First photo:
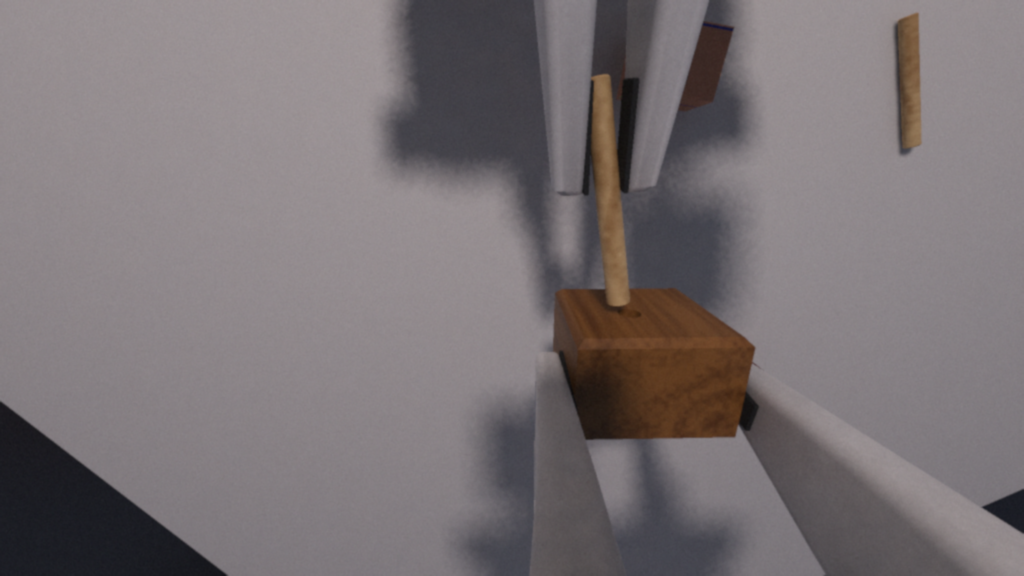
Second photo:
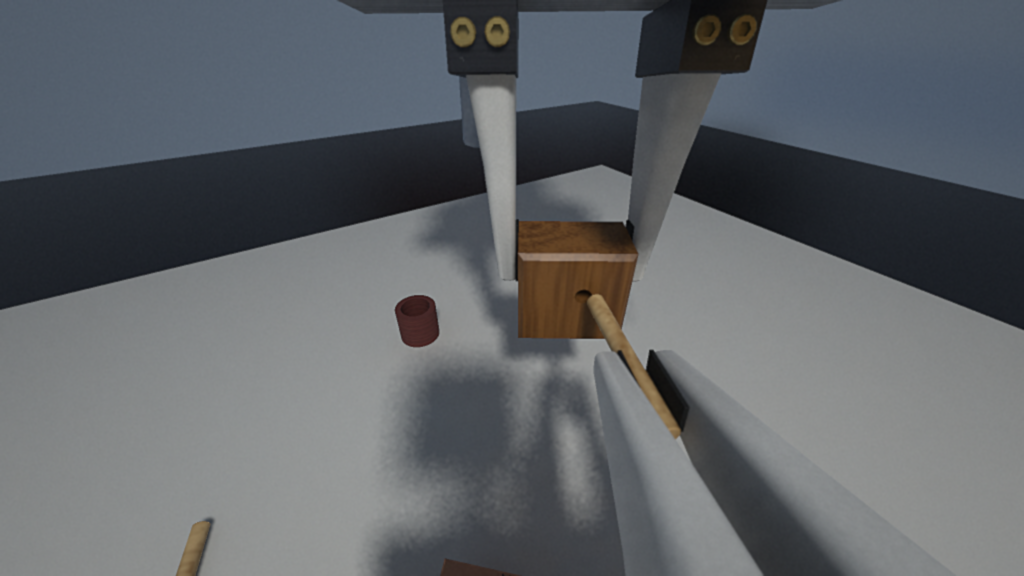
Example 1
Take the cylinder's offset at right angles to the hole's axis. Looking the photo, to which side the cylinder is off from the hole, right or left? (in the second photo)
Right

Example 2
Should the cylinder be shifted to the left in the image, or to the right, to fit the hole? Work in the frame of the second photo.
It should be shifted to the left.

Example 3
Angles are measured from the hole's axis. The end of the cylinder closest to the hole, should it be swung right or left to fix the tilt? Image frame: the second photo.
It should be swung right.
